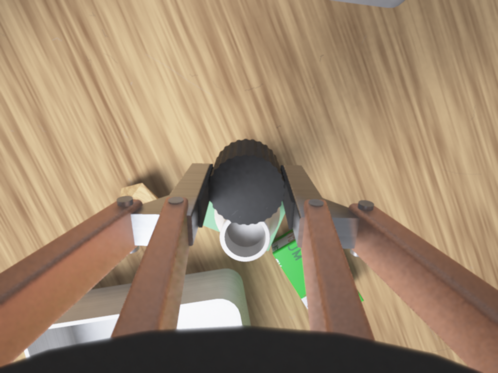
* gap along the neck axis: 4 mm
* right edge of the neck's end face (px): (269, 237)
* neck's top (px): (245, 237)
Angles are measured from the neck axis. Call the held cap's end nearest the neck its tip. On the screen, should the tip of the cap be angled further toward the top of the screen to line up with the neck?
No
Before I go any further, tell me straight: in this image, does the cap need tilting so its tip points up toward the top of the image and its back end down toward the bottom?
No
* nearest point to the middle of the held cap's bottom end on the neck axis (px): (244, 240)
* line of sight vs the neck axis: 19 degrees
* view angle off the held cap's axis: 20 degrees
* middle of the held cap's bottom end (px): (246, 170)
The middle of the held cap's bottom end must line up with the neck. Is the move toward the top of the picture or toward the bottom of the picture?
down
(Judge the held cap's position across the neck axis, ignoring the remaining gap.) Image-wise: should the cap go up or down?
Down
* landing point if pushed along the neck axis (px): (247, 169)
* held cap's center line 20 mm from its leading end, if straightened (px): (245, 176)
